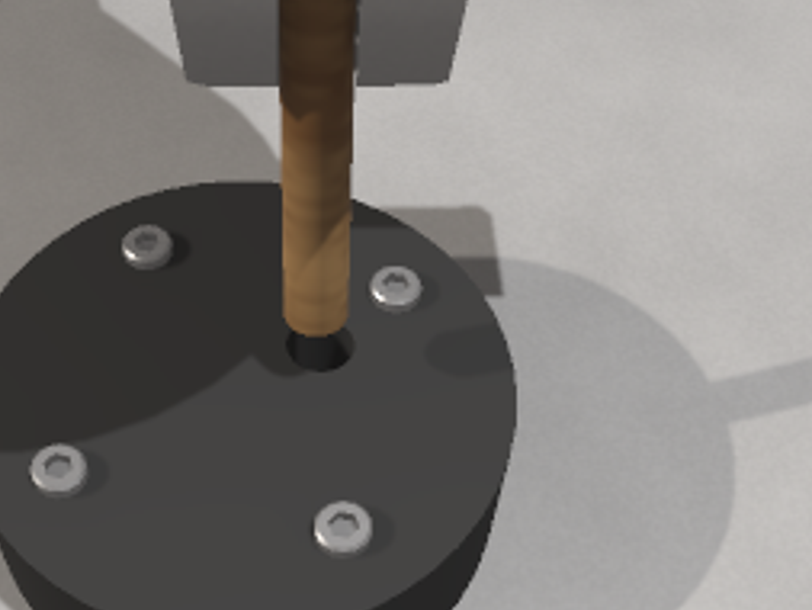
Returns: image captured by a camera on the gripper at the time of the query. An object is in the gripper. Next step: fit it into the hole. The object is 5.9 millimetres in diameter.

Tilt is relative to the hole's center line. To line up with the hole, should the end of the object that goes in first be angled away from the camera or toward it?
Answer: away

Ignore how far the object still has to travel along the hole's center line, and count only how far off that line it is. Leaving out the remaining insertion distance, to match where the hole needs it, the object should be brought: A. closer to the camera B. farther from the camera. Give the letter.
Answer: B

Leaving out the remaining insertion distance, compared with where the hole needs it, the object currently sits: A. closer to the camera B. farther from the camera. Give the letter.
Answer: A

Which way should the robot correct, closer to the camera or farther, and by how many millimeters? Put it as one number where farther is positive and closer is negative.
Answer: +3.3 mm
